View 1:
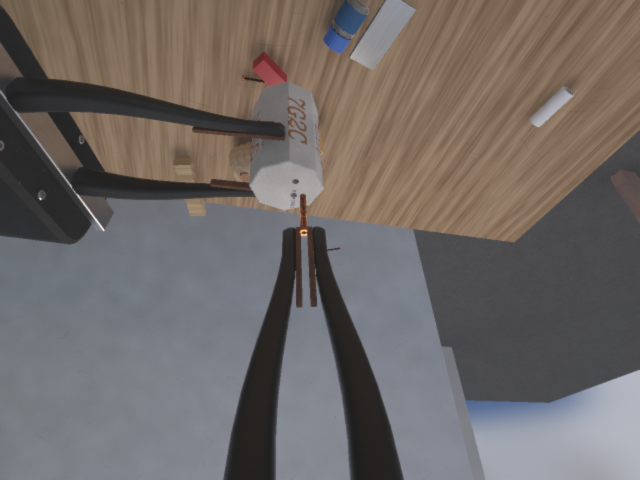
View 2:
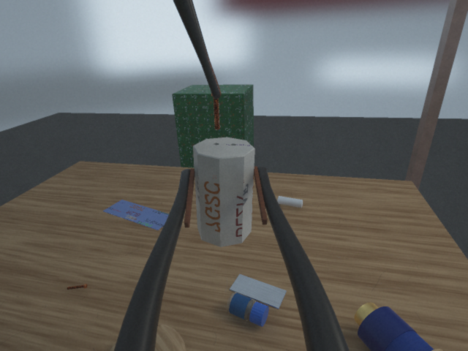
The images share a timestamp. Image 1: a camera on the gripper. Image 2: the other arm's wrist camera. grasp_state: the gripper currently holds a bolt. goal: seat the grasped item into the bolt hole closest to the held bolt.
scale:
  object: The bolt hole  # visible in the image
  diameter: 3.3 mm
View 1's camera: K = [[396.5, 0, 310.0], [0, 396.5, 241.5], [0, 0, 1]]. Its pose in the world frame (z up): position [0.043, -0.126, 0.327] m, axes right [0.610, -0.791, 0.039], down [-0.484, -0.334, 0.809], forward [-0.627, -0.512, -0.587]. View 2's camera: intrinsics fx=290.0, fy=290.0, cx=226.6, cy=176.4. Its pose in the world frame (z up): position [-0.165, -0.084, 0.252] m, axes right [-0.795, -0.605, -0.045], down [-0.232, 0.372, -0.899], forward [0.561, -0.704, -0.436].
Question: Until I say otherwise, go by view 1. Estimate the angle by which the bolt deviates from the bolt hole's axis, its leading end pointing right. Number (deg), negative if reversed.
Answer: 0

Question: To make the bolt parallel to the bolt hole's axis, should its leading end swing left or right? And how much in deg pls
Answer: 0 degrees

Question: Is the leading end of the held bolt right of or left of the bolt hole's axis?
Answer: Right

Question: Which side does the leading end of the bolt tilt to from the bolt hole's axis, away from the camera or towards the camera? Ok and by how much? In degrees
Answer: 2 degrees away

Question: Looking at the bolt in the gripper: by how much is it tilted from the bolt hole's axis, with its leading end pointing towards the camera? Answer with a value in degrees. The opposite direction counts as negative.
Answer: -2

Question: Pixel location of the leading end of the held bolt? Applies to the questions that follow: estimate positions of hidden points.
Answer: [302, 195]

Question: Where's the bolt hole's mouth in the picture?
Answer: [295, 181]

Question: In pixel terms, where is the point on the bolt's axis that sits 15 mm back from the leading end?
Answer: [303, 221]

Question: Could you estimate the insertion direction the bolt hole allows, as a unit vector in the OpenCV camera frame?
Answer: [-0.04, -0.83, 0.55]

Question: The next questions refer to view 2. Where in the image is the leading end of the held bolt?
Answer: [217, 128]

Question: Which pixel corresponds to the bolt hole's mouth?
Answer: [216, 144]

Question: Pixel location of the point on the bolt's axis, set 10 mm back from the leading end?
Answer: [216, 111]

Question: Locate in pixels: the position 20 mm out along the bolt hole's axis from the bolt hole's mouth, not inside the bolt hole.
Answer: [215, 109]

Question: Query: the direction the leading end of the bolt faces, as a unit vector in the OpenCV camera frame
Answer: [0.03, 0.90, 0.44]

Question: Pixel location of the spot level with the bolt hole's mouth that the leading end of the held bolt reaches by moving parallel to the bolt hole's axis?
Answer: [217, 142]

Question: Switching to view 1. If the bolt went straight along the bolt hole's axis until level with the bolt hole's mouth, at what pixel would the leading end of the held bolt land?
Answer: [302, 182]
